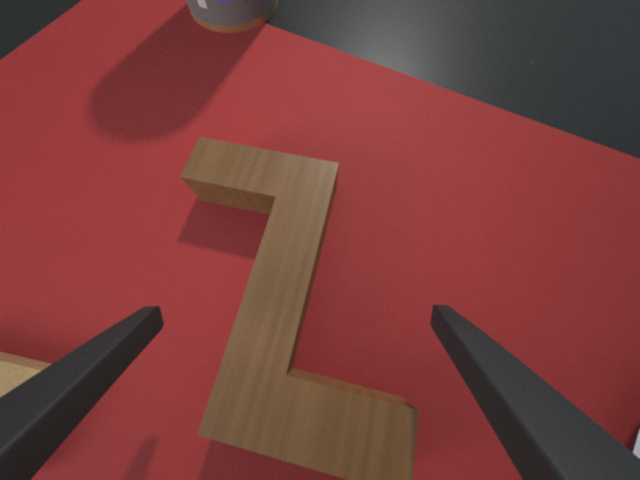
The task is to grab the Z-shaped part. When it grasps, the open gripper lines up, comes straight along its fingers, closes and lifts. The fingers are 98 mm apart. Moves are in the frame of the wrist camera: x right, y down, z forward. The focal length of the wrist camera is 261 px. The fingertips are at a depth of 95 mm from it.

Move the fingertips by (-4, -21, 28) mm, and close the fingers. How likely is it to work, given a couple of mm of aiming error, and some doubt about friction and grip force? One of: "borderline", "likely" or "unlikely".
borderline

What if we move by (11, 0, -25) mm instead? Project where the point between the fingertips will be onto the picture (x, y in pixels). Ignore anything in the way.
(328, 341)

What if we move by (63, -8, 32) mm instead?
(430, 280)

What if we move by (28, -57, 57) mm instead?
(353, 188)

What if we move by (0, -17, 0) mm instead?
(295, 267)

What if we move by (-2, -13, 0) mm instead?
(289, 279)
